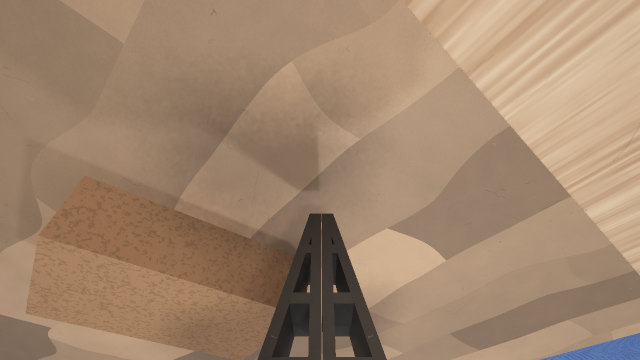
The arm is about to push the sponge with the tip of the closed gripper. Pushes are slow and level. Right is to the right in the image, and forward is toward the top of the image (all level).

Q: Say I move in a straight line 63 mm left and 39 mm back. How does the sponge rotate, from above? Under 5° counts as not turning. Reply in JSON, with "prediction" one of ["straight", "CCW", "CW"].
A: {"prediction": "straight"}
